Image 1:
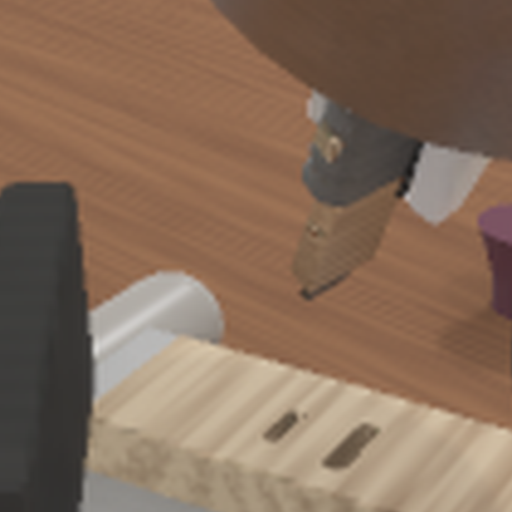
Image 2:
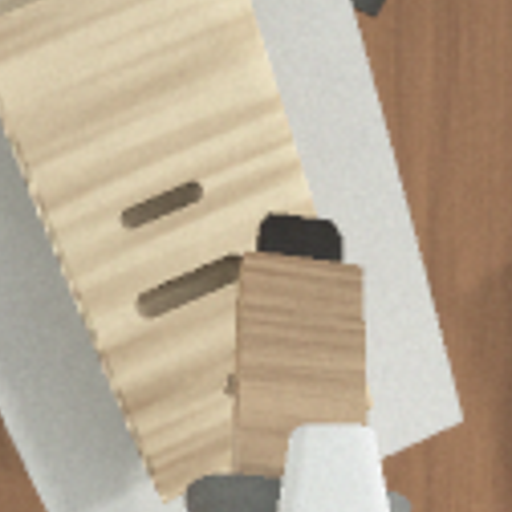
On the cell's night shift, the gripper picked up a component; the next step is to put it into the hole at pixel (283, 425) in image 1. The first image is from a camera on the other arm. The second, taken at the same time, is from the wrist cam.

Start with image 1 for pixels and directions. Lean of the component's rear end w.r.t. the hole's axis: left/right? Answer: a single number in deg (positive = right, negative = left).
8.6
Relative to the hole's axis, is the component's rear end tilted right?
Yes
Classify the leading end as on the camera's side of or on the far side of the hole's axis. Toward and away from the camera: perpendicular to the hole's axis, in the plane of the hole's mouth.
Far side
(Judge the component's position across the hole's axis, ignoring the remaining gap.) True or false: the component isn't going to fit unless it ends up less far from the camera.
True
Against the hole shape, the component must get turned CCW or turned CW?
CCW
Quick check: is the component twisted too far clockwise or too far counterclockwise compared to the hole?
clockwise
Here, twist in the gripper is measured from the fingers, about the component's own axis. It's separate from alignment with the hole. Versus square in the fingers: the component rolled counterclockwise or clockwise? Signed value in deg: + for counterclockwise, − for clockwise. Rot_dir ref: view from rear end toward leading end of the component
-11.1
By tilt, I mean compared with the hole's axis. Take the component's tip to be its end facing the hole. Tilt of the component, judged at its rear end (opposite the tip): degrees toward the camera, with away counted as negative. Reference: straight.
33.8°
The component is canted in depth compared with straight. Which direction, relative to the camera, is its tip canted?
Away from the camera
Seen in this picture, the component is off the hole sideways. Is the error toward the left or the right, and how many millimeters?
Toward the right, 4.5 mm
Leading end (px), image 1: (323, 288)
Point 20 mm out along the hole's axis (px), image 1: (291, 299)
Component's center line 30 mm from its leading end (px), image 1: (365, 174)
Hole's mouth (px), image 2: (161, 205)
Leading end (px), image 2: (300, 219)
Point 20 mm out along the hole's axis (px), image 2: (215, 267)
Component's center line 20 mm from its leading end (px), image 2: (299, 379)
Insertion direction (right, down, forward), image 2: [-0.35, -0.51, 0.78]
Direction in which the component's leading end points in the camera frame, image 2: [0.00, -0.88, 0.47]
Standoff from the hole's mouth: 17.5 mm
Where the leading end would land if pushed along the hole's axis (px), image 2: (246, 170)
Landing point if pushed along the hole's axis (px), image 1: (316, 395)
